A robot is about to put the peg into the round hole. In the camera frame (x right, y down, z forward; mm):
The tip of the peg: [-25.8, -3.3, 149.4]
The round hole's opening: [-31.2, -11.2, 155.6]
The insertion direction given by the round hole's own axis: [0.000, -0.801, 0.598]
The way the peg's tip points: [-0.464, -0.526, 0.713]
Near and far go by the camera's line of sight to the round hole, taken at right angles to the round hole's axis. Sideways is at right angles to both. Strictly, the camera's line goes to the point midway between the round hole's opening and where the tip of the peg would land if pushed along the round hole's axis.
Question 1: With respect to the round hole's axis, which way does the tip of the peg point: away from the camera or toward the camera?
Away
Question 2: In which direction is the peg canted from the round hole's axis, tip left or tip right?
Left
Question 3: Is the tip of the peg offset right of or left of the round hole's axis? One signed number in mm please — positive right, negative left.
5.1
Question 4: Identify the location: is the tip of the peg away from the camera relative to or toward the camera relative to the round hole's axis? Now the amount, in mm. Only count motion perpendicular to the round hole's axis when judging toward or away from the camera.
Toward, 1.5 mm
